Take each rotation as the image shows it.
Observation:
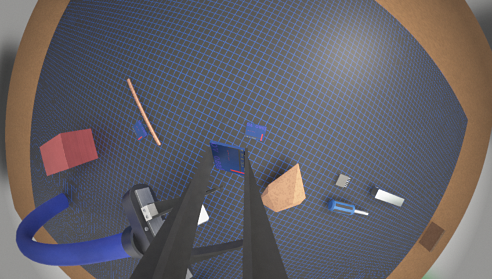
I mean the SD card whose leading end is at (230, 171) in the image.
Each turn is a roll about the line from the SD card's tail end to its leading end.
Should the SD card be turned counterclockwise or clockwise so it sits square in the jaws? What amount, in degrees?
Counterclockwise, 16.1°
